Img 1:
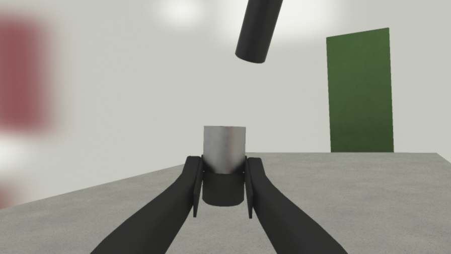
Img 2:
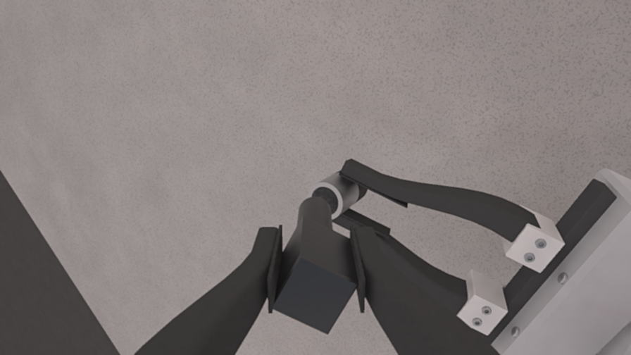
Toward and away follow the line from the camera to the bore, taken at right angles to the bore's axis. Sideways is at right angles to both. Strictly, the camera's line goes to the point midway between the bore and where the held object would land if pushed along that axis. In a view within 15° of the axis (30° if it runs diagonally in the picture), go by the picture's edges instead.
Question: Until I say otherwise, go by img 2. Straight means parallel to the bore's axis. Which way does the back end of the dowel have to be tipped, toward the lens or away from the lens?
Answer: Away from the lens

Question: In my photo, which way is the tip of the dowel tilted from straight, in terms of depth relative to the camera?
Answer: Away from the camera

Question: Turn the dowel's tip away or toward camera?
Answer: toward

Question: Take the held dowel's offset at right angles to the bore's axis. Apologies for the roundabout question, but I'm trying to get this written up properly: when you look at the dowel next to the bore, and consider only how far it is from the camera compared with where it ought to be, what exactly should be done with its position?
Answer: Move it farther from the camera

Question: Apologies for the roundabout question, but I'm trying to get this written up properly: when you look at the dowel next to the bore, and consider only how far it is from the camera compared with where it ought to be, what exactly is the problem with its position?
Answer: It's too close to the camera

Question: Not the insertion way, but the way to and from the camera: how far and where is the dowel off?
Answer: 11 mm too close to the camera

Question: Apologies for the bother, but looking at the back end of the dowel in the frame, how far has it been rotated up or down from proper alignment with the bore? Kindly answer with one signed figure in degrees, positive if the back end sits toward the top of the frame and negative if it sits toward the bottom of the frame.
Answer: -16°

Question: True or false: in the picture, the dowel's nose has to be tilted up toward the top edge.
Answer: False
